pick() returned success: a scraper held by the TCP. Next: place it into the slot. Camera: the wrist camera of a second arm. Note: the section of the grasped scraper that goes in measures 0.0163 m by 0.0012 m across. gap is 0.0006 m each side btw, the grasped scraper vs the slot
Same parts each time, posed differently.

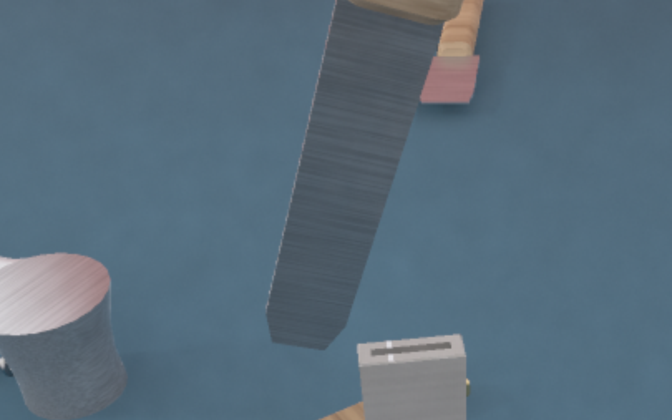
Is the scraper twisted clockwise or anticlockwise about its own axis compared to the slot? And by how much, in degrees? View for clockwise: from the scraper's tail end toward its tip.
0°
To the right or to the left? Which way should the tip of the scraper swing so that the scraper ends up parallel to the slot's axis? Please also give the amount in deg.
18° right
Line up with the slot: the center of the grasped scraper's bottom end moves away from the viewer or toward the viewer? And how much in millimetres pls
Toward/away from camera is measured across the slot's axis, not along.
3.3 mm away

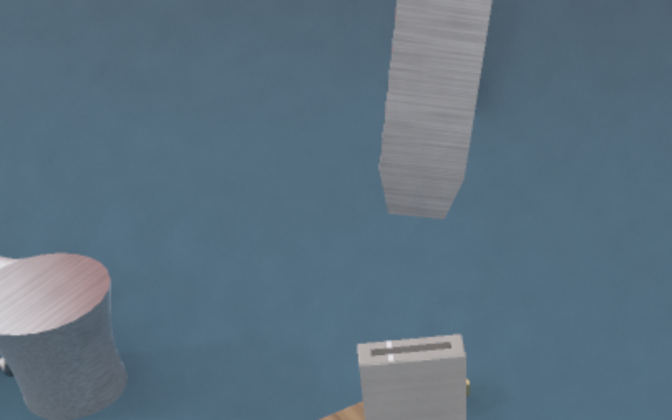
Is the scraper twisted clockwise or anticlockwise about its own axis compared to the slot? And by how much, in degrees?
1° clockwise
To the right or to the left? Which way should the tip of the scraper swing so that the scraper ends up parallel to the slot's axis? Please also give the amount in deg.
10° right
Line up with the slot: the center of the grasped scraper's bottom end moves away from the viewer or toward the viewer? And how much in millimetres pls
3.7 mm toward

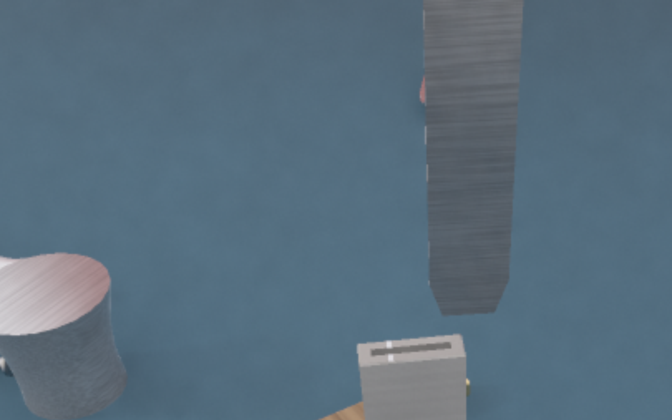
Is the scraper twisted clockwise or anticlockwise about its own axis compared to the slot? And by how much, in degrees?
2° clockwise
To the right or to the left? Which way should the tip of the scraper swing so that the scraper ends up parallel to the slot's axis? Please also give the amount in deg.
1° right
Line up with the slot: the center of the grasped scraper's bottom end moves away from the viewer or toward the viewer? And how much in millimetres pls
2.3 mm toward

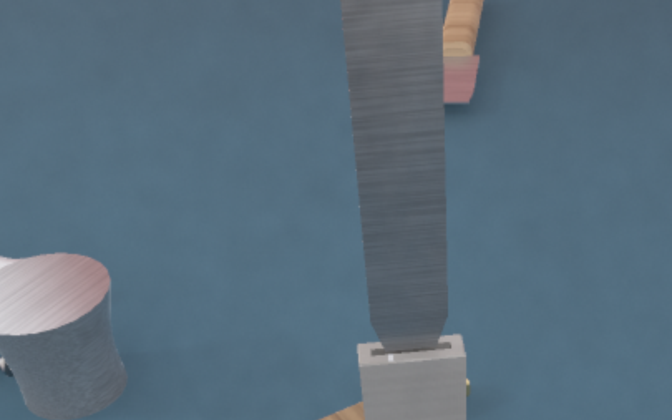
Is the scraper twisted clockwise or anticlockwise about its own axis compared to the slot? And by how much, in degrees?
0°
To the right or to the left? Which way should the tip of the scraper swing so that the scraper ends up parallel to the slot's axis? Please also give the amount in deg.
0°
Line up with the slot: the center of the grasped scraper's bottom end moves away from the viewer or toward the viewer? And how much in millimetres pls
0.0 mm

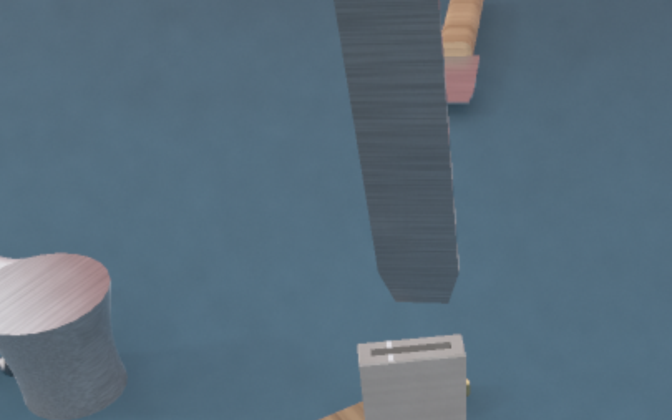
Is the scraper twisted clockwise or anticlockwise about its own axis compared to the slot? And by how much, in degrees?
15° clockwise
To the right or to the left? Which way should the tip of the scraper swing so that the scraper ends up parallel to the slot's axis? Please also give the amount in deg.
3° left
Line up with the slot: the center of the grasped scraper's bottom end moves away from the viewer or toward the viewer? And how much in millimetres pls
0.0 mm

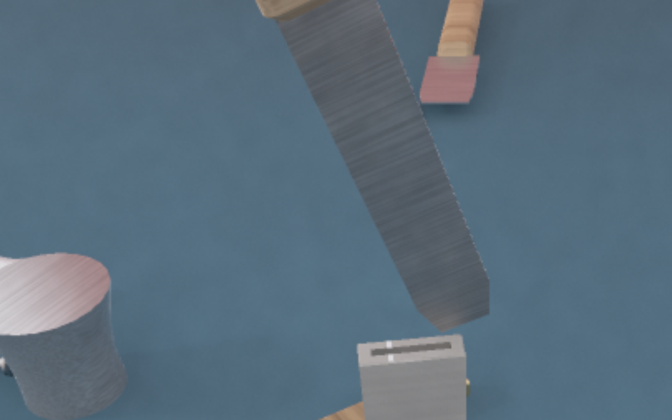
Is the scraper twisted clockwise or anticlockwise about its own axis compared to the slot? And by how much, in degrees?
0°
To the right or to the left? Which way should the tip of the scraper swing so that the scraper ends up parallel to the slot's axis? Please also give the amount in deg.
19° left
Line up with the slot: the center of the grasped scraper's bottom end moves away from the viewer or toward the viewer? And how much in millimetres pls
6.0 mm toward

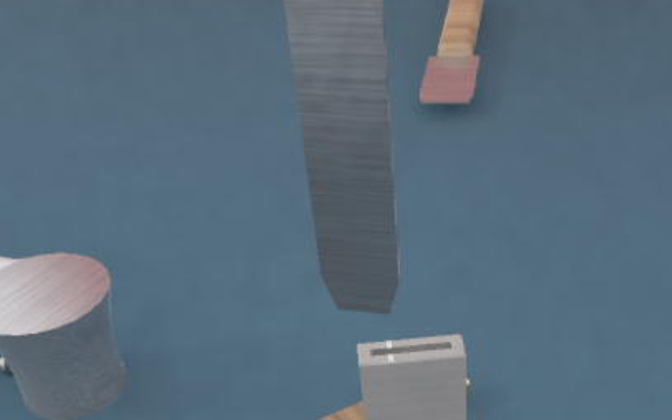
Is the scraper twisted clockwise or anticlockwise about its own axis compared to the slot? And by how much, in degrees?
19° clockwise
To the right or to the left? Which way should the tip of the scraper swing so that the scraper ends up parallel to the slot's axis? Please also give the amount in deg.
0°
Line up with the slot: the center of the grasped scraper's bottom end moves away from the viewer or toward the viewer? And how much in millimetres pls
0.1 mm away
